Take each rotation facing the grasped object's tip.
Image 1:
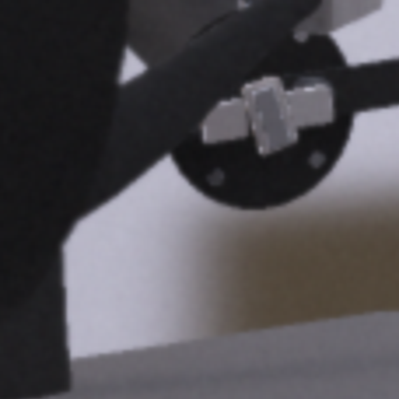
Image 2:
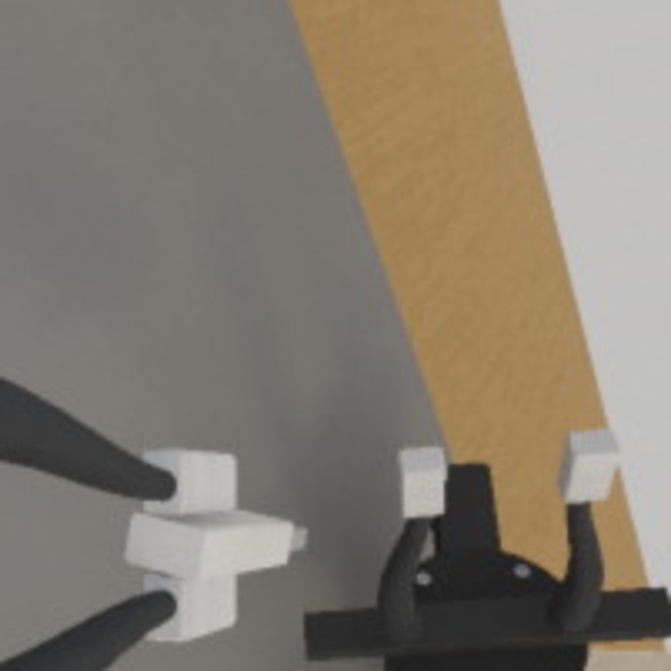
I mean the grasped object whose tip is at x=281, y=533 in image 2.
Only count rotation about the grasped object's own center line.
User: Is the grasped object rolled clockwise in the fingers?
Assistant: no
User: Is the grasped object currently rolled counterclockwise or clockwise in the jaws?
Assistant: counterclockwise
